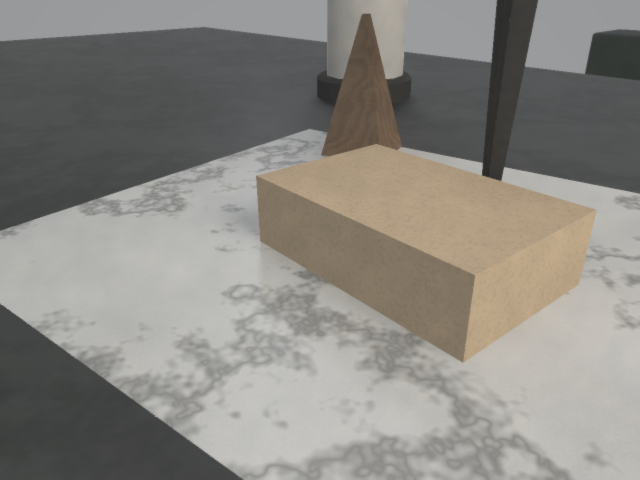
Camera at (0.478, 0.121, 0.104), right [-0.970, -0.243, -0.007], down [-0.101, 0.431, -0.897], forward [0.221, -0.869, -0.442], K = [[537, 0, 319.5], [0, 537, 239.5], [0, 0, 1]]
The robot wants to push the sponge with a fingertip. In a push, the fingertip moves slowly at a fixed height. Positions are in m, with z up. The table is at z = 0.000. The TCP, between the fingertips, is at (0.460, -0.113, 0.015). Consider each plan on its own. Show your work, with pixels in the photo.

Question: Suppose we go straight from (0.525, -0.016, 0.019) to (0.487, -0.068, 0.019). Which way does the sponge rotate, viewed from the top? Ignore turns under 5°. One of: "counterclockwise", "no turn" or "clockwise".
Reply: Center of mass: (409, 227)
Path: (285, 278) to (420, 223)
Looking along the push, its line passes 0.007 m right of the center of mass.
Pushing on the right turns it counterclockwise.
Answer: counterclockwise

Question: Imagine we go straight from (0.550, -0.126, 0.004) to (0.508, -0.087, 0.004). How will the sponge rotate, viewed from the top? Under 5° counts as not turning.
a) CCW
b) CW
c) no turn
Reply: Center of mass: (409, 227)
Path: (302, 193) to (373, 233)
The line of the push goes through the center of mass.
That leaves almost no lever to turn it.
Answer: c
